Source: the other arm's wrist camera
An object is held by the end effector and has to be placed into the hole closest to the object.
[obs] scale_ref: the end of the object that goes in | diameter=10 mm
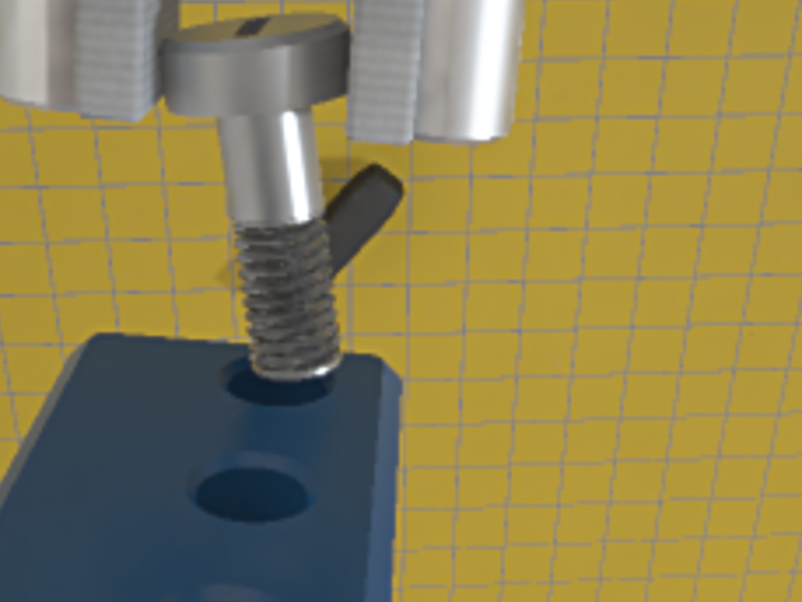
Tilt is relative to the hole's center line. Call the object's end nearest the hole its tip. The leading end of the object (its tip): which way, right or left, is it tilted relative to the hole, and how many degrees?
Right, 10°

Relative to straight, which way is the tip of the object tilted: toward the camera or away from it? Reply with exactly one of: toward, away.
toward

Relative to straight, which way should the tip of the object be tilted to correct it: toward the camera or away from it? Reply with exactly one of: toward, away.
away

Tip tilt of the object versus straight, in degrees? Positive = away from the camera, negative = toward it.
-5°

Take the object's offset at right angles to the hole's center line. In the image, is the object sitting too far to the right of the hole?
Yes

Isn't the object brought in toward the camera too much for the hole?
No

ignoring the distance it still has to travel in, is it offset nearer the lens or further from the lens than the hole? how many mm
further from the lens, 2 mm

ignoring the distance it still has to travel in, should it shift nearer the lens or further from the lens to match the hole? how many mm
nearer the lens, 2 mm
